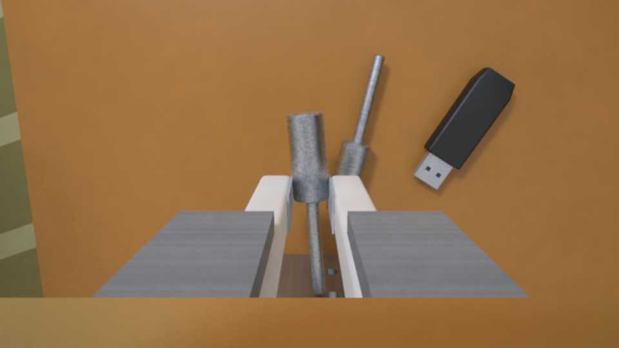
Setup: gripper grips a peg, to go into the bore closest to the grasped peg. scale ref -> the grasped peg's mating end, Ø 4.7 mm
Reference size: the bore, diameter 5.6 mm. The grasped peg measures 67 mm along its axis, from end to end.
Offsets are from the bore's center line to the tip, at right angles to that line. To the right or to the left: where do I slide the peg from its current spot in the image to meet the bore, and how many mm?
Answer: To the right, 4.9 mm
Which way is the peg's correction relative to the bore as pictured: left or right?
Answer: Right
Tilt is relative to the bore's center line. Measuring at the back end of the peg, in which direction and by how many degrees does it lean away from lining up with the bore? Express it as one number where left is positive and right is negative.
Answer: +5°
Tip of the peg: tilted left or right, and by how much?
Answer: Right by 5°
